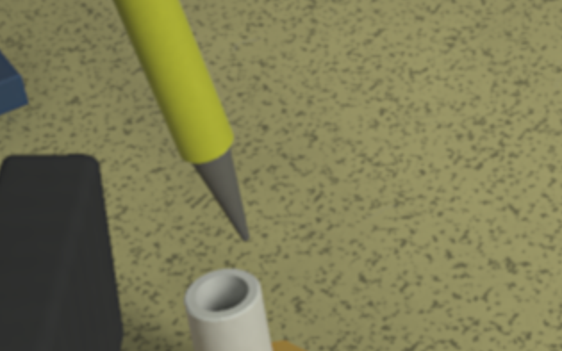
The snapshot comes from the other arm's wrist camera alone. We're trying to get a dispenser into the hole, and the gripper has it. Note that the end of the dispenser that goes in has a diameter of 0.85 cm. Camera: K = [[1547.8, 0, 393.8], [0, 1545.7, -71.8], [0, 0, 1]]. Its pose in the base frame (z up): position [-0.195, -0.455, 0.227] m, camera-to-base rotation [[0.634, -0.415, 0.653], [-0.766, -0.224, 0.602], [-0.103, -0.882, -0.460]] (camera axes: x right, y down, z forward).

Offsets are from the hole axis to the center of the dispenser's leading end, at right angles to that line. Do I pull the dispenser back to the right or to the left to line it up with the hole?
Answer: left

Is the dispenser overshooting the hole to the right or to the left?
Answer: right

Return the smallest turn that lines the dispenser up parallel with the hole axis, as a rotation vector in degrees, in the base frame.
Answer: [6, 8, 0]

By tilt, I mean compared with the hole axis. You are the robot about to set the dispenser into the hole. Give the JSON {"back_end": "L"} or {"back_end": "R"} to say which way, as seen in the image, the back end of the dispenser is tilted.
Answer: {"back_end": "L"}

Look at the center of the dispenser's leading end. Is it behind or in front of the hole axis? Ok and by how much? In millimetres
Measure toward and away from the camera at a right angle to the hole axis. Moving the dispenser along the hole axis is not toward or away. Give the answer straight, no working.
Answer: 11.8 mm behind

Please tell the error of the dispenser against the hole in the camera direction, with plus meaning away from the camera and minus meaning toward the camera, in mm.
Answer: +11.8 mm

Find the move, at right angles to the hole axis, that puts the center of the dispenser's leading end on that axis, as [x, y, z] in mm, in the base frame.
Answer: [-12.4, -5.3, 0.0]
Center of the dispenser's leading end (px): (245,238)
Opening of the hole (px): (221,293)
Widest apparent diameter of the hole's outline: 55 px
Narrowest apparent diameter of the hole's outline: 35 px
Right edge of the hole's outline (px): (248,287)
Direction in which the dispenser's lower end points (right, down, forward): [0.26, 0.84, 0.48]
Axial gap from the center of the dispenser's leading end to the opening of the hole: 2.4 mm
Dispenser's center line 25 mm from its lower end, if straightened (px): (226,134)
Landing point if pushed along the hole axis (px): (247,247)
